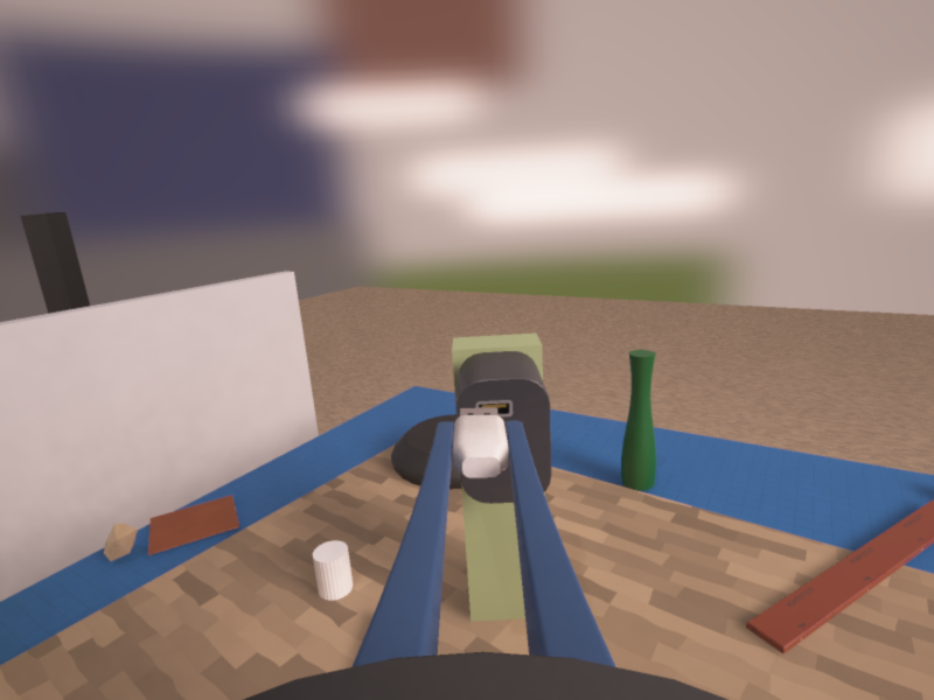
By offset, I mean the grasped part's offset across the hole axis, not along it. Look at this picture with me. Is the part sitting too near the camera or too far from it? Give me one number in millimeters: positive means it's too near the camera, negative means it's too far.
+14 mm
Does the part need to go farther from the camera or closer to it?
Farther from the camera, by 14 mm.
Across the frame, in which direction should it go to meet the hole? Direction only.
right
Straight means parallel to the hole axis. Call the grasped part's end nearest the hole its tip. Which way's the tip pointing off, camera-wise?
Away from the camera.
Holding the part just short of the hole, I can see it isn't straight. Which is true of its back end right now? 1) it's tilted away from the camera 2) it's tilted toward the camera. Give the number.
2
